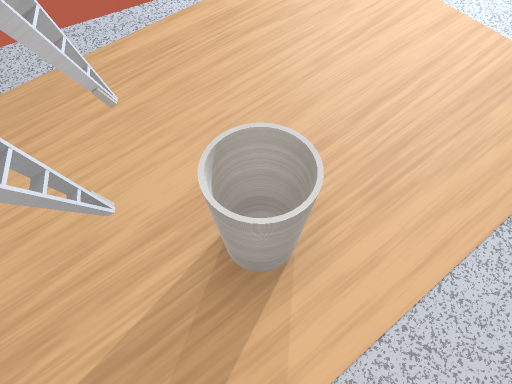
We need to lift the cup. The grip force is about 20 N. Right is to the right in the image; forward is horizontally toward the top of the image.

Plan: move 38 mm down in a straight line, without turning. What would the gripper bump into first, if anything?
Nothing
